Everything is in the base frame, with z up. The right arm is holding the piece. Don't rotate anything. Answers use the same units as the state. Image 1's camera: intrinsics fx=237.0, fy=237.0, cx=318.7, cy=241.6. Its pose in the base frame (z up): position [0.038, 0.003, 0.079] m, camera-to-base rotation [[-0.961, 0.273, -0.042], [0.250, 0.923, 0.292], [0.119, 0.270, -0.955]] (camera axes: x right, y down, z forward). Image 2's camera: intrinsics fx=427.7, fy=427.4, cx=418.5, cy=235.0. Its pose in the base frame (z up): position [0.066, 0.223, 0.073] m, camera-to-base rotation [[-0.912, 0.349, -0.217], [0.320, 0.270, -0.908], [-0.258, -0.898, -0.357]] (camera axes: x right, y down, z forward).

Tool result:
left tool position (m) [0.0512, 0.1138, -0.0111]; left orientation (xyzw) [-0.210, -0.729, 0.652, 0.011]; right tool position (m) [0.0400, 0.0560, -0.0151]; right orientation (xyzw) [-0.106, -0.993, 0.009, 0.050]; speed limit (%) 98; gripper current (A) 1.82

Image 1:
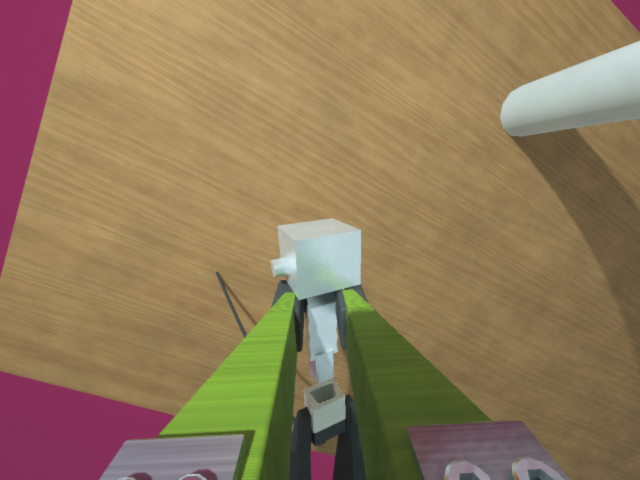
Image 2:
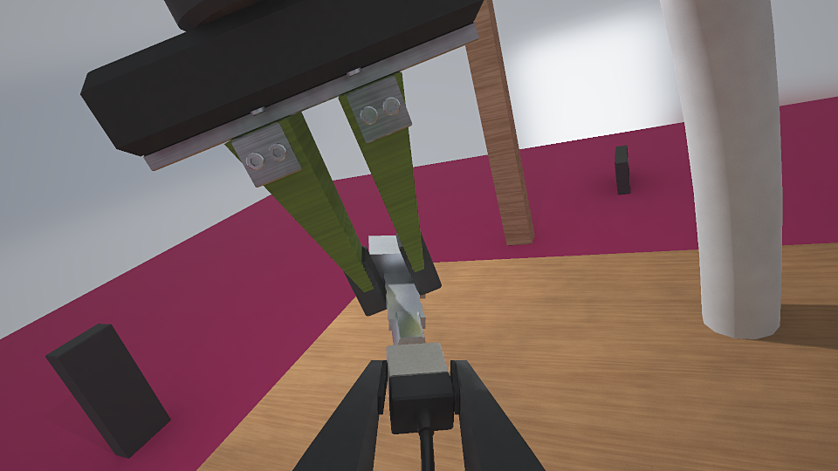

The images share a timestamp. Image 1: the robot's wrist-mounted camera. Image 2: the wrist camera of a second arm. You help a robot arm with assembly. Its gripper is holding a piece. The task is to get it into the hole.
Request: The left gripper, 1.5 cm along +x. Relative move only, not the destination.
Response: [0.0150, 0.0000, 0.0000]
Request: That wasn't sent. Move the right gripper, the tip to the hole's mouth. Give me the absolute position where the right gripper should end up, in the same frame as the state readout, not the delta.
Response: [0.0422, 0.0653, -0.0139]
